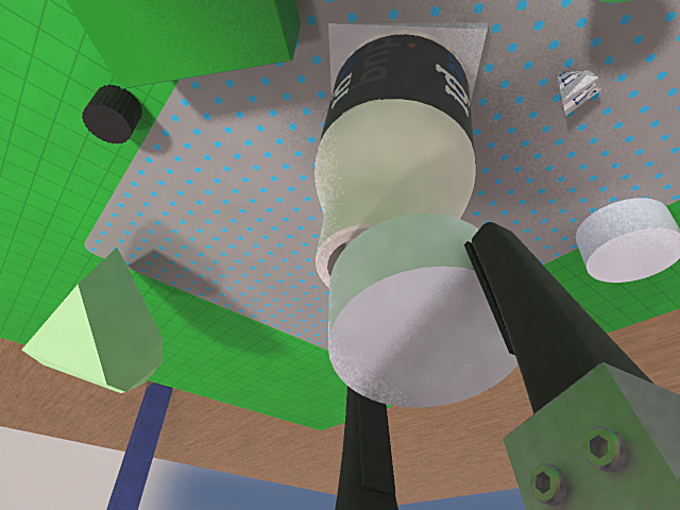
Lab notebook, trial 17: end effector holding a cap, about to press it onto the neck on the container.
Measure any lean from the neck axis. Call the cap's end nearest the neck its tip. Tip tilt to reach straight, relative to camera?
15.6° toward the camera.

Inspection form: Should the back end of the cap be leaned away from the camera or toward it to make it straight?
The back end should be leaned 15.6° away from the camera.

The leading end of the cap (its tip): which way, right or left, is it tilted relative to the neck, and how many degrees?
Left, 8.8°

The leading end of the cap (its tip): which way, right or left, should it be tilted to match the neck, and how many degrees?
Right, 8.8°

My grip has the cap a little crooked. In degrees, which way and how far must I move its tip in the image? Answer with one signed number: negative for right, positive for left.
-8.8°

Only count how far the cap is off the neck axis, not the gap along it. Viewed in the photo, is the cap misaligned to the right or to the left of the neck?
Right

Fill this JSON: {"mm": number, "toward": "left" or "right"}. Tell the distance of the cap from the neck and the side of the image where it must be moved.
{"mm": 9.6, "toward": "left"}

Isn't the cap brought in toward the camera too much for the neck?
Yes

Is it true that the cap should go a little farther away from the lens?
Yes
